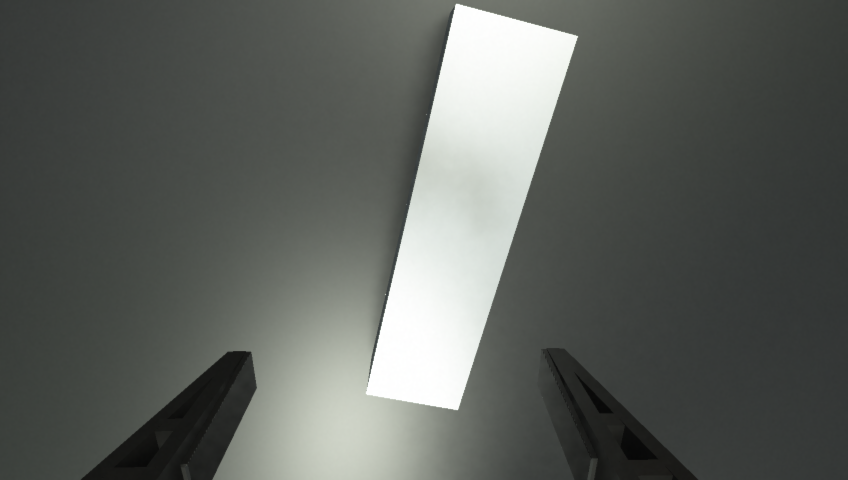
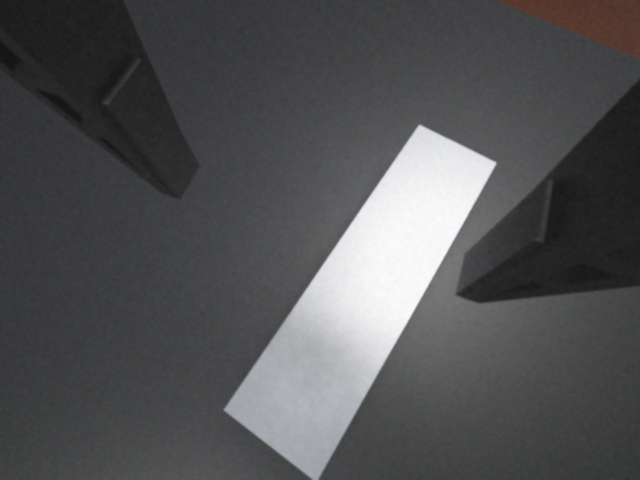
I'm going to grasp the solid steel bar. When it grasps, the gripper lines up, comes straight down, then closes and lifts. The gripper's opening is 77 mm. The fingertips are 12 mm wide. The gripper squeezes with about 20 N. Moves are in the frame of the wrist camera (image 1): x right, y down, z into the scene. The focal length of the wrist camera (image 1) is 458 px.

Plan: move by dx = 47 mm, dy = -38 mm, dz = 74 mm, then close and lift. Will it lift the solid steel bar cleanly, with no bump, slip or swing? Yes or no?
No

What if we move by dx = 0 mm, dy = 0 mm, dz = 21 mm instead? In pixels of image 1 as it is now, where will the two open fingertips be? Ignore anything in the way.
[278, 351] and [522, 348]

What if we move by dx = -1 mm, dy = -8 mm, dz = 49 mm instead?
[298, 312] and [502, 311]

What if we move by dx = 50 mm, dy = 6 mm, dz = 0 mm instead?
[441, 390] and [723, 387]

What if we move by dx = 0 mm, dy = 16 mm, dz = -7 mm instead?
[244, 440] and [546, 436]
